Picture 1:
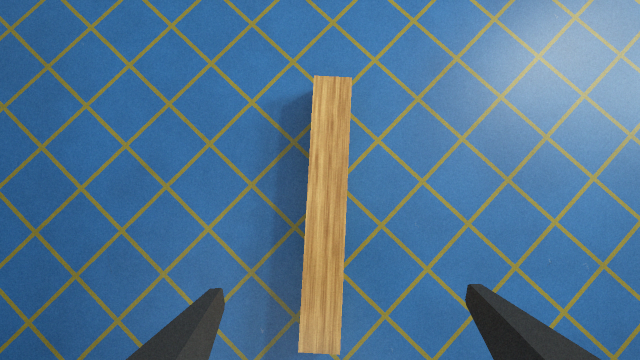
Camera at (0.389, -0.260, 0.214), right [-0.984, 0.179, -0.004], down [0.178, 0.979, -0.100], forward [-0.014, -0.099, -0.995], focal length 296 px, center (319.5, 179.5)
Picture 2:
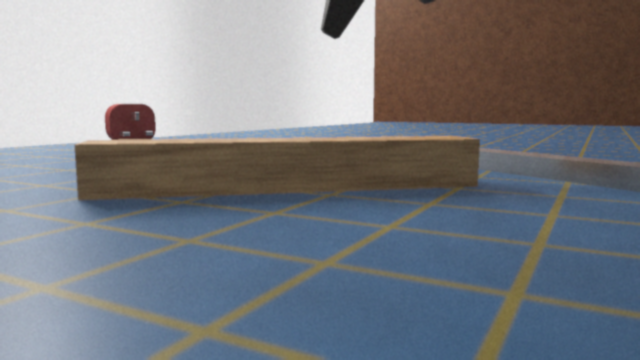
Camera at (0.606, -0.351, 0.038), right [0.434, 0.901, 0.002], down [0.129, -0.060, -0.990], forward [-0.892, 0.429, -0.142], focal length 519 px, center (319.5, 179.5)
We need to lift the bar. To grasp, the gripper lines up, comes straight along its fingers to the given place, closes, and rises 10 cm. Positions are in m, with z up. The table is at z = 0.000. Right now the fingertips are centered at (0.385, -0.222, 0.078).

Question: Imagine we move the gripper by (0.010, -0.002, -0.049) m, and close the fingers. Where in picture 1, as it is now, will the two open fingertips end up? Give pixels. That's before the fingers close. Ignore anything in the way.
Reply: (233, 273) and (410, 270)

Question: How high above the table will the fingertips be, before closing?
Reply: 0.029 m

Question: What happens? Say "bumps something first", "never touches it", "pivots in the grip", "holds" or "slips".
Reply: never touches it
